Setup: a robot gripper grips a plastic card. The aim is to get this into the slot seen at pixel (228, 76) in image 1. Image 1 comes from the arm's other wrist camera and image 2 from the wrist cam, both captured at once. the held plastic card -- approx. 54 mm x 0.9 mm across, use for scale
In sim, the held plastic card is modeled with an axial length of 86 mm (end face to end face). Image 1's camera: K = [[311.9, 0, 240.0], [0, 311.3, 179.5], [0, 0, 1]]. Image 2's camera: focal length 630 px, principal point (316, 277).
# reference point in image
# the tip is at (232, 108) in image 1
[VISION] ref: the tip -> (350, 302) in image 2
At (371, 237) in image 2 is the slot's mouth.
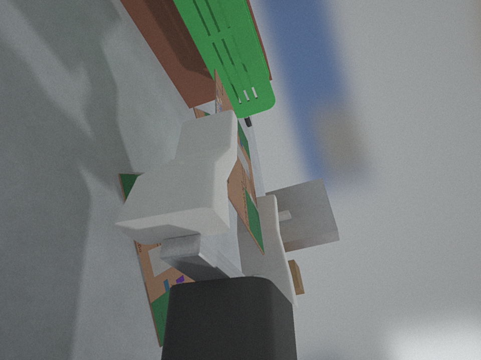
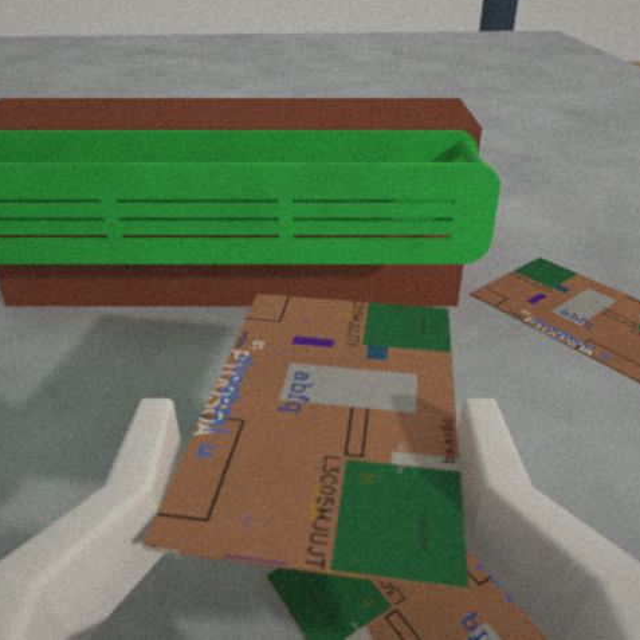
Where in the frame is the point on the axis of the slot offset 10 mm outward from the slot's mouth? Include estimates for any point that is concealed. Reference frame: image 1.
(229, 84)
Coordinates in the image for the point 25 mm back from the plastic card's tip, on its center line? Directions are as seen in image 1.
(235, 133)
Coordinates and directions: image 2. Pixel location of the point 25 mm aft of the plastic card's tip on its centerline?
(341, 353)
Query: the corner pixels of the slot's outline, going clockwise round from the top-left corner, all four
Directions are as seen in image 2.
(294, 234), (449, 234), (448, 239), (294, 239)
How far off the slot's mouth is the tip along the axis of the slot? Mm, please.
46.7 mm
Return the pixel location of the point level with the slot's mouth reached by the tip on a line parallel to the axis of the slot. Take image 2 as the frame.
(344, 228)
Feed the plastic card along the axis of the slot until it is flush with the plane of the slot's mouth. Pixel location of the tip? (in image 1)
(227, 63)
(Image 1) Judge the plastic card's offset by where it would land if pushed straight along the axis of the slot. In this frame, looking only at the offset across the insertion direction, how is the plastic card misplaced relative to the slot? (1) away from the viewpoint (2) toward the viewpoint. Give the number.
2
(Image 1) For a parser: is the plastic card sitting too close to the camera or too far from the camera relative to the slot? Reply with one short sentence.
It is too close to the camera.
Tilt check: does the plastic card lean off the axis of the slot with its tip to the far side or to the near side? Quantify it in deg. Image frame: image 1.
9° to the far side
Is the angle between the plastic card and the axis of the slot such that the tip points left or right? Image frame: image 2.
Right
